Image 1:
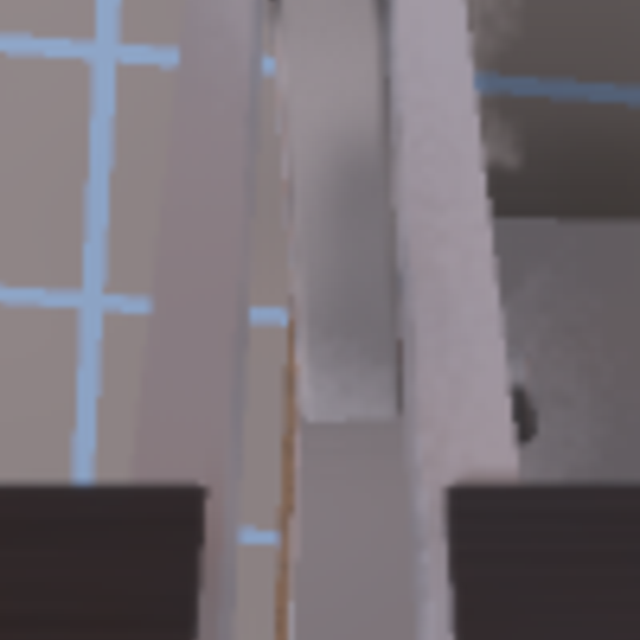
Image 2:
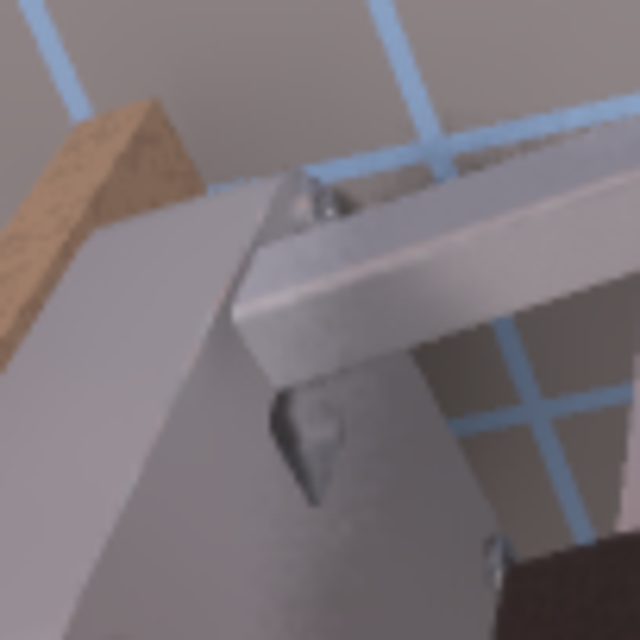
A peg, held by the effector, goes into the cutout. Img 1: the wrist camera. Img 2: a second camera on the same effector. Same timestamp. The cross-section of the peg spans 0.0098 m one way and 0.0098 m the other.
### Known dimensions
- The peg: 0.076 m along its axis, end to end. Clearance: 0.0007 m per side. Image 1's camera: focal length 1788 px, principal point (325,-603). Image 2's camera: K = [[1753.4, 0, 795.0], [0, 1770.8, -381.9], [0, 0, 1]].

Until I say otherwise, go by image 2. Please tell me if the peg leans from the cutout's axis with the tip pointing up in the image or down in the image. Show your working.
Tip at (271,317)
30 mm back along its center line: (566,216)
If it were straight, that would be at (572,228)
The difference has a component of 12.9 px up in the image
At about 11.78 px/mm, that's 12.9 / 11.78 = 1.1 mm
Its back end leans asin(1.1 / 30) = 2° that way, so its tip points down in the image
=> down
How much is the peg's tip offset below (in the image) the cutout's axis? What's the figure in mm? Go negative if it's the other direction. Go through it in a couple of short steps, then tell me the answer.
Tip at (271,317), cutout at (308,425)
Gap along the axis ≈ 1.7 mm
Pushed straight in, it lands at (254,322)
Its miss has a component of 114.3 px up in the image
Scale that way ≈ 11.53 px/mm
Offset = 114.3 / 11.53 = 9.9 mm
=> -9.9
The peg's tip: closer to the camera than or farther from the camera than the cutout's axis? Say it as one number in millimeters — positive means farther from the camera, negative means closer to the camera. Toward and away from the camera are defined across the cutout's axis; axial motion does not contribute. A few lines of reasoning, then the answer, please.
Image 2: tip at (271,317), cutout at (308,425)
Image 1: tip at (350,375), cutout at (476,392)
Let g be the gap along the axis, d the offset away from image 2's camera, and s the offset downward in image 2
s ≈ -9.9 mm
In image 2 it looks -1.8 mm out along the axis: 0.88 g + 0.47 d + 0.01 s = -1.8
In image 1 it looks -12.0 mm across the axis (right is positive): 0.5 d + 0.87 s = -12.0
Solving: g = 1.7 mm, d = -6.8 mm
=> -6.8
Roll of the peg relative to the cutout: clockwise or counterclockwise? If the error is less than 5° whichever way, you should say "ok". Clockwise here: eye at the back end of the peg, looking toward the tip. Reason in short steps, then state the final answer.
Across its tip, its midline runs from (245,276) to (296,357)
Matched to the cutout, that would run from (245,276) to (295,358)
So it's rolled about 1° counterclockwise
=> ok
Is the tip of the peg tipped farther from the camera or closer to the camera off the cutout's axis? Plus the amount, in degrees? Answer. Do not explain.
farther, 2°
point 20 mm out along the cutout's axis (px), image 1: (482,230)
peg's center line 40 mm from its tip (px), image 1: (331,36)
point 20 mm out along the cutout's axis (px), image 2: (504,368)
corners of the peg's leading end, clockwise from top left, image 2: (262,240), (311,320), (280,397), (228,315)
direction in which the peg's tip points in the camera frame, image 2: [-0.92, 0.36, 0.15]
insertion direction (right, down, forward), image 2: [-0.94, 0.32, 0.13]
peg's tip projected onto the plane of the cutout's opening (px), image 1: (350,388)
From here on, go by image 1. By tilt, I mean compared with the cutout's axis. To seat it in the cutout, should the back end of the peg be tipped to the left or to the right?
right
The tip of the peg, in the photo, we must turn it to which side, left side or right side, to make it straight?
left
